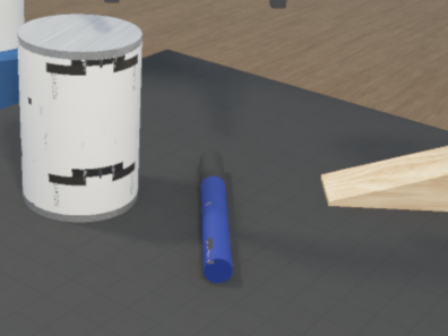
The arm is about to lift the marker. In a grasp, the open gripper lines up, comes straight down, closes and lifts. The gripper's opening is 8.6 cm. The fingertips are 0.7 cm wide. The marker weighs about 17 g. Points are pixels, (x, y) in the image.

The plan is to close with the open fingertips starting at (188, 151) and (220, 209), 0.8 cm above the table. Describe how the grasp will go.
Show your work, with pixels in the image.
Way in: a finger hits the marker at (215, 199).
Answer: A finger hits the marker on the way in.
